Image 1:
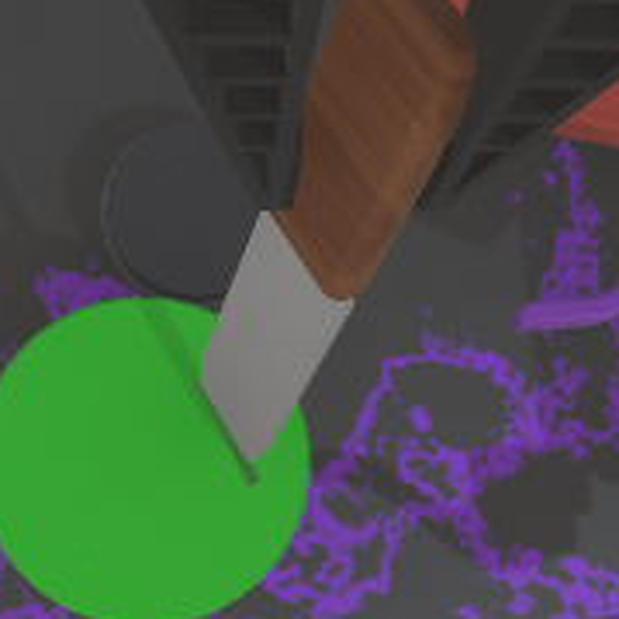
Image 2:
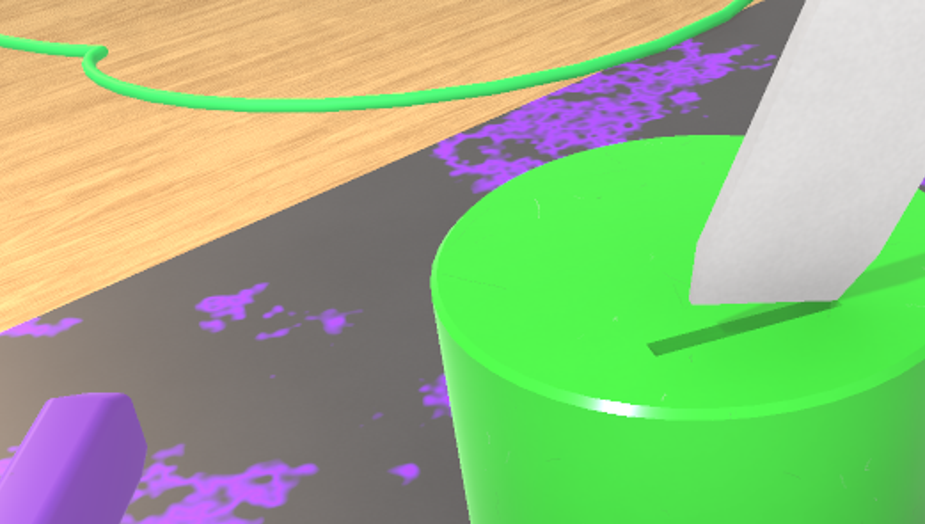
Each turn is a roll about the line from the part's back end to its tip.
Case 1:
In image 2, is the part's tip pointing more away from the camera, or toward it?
away
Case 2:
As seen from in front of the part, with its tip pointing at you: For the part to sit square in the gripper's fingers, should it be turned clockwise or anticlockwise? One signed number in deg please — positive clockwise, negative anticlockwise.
-30
